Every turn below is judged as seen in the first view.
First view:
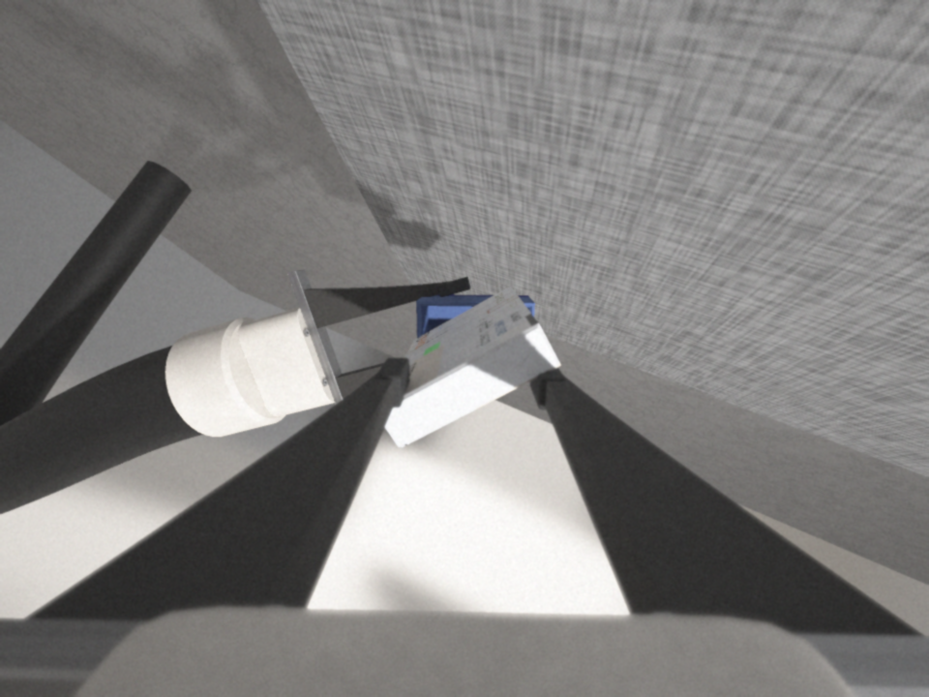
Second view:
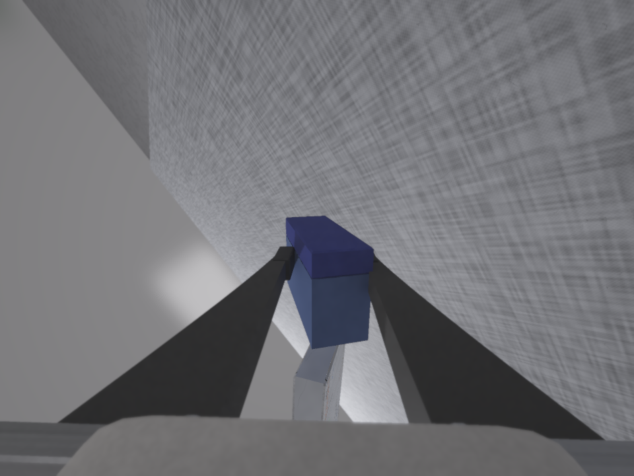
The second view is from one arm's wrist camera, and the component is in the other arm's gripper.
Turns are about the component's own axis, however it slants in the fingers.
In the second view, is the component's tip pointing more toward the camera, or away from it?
Toward
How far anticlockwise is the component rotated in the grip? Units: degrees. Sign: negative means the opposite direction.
30
